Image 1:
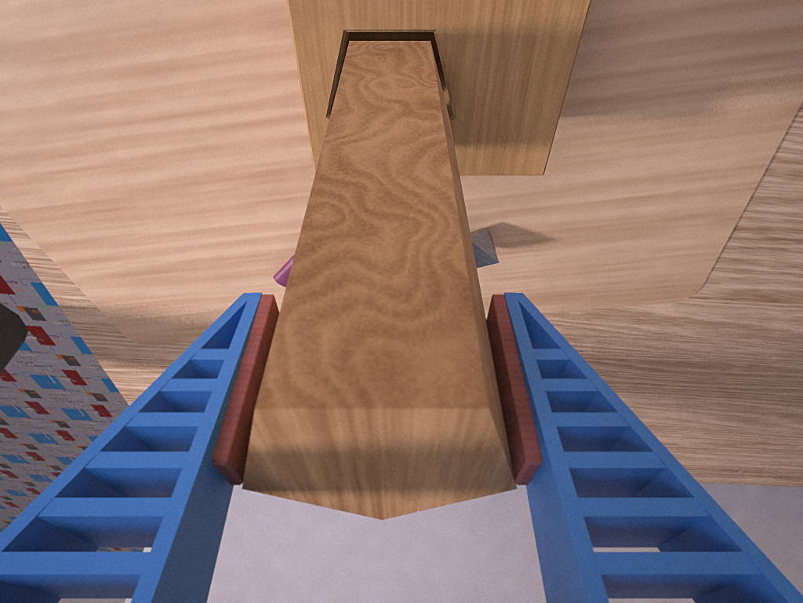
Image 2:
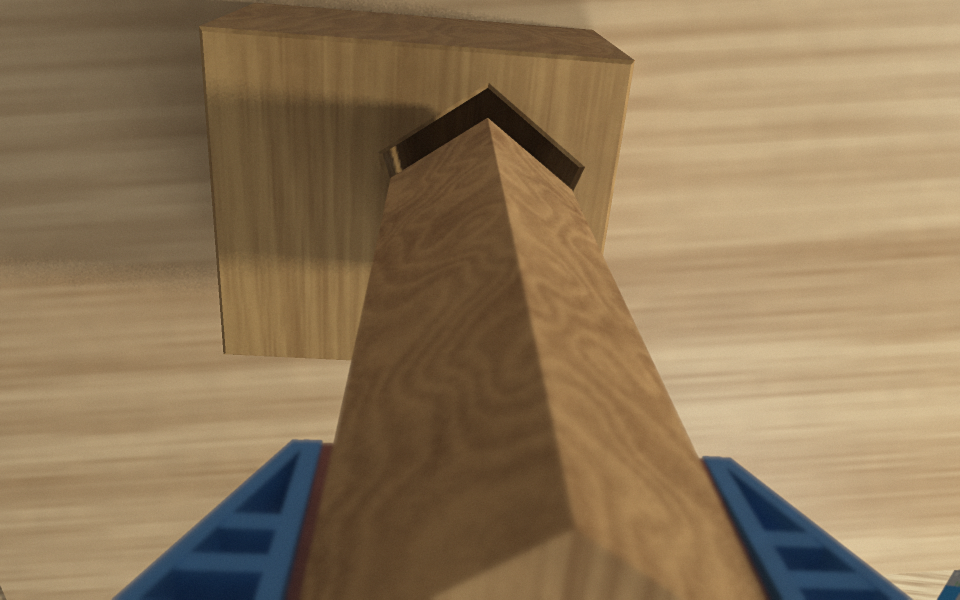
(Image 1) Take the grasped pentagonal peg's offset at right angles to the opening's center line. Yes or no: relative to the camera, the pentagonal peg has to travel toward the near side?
No
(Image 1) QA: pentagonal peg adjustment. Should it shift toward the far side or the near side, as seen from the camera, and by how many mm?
Far side, 2 mm
